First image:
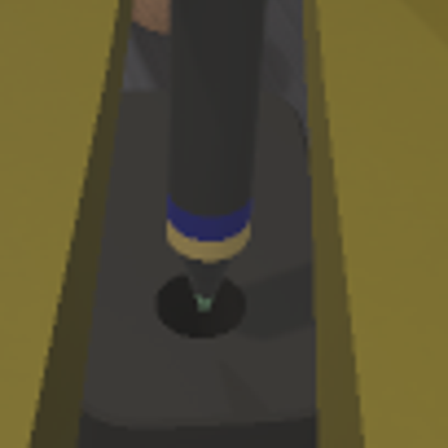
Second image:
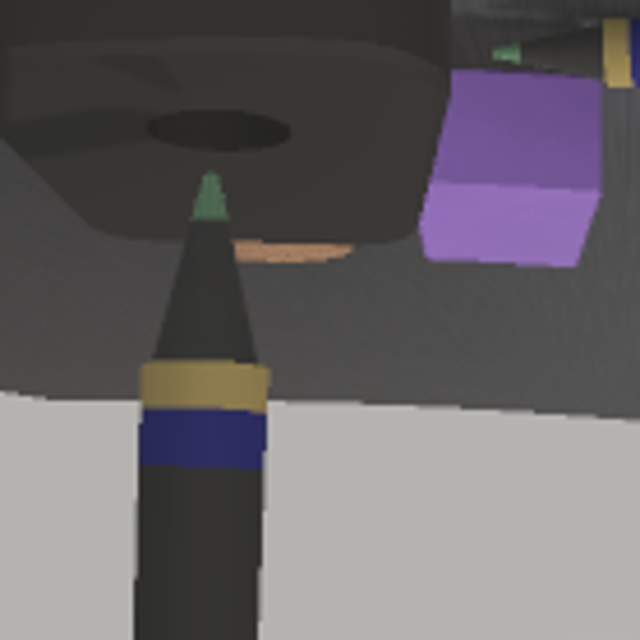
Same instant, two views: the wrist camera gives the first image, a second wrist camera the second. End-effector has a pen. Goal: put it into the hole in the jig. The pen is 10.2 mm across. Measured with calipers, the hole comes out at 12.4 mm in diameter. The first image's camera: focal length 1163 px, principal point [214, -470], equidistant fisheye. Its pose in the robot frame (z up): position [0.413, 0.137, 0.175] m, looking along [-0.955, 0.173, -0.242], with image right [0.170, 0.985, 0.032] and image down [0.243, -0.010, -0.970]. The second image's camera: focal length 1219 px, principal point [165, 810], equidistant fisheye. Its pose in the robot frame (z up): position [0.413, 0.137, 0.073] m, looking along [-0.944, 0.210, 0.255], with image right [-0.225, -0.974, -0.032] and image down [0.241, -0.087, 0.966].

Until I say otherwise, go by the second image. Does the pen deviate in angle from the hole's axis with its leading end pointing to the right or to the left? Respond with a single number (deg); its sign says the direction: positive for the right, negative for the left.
0.0
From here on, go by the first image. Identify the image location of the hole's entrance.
[200, 304]
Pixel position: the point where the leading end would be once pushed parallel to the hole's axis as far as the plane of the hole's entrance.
[203, 330]
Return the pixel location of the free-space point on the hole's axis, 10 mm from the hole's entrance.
[202, 260]
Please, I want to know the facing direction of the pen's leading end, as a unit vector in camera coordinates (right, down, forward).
[-0.03, 0.97, 0.24]
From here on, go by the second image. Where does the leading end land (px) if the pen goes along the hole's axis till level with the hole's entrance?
[213, 115]
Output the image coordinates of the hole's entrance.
[218, 131]
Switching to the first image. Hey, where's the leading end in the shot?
[204, 307]
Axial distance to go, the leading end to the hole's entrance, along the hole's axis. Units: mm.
5.3 mm
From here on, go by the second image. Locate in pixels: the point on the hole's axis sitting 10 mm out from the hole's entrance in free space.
[215, 241]
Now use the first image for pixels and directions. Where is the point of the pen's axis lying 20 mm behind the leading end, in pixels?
[208, 211]
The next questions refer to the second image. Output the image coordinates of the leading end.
[211, 174]
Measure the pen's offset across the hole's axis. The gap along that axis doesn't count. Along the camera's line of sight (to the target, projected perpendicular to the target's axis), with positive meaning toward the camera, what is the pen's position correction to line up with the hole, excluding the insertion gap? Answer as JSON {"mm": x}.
{"mm": -4.7}
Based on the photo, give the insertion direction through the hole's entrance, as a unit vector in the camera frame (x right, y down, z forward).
[0.03, -0.97, -0.25]
